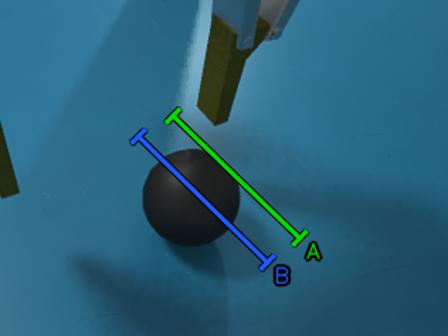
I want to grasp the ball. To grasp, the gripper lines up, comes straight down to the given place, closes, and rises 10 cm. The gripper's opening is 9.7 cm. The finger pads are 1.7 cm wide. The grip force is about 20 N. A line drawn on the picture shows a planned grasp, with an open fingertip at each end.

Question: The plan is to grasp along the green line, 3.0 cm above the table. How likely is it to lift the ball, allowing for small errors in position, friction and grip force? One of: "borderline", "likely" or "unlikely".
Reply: unlikely
